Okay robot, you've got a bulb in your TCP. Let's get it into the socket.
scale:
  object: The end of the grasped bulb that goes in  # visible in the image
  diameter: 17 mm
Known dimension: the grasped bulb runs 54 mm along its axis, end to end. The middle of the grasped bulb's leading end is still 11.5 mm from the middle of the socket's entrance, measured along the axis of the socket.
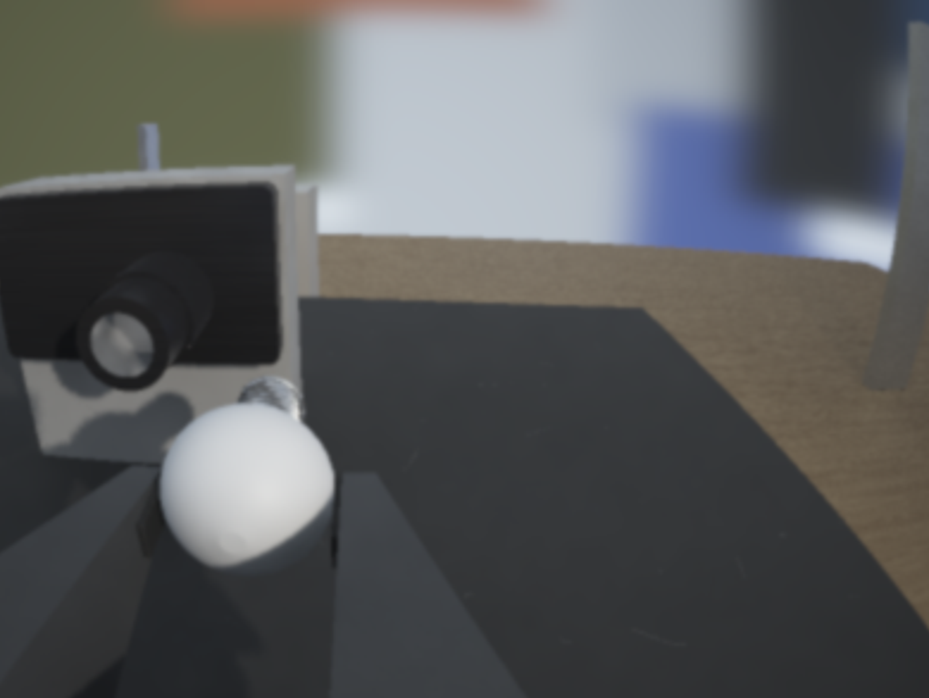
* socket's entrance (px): (121, 345)
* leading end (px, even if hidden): (271, 406)
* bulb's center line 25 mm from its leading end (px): (256, 457)
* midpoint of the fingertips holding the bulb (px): (252, 484)
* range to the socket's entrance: 16.4 cm
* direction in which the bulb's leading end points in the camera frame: [0.00, -0.27, 0.96]
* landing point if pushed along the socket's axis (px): (277, 385)
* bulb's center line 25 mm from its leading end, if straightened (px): (256, 461)

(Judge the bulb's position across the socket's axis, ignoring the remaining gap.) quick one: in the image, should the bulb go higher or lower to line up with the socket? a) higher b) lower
a

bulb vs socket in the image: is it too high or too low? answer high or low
low

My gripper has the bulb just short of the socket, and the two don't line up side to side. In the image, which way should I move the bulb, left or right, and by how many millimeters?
Left, 42 mm

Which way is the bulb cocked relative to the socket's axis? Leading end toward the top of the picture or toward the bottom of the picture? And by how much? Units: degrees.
2 degrees down

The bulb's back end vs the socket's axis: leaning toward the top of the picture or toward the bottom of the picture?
up
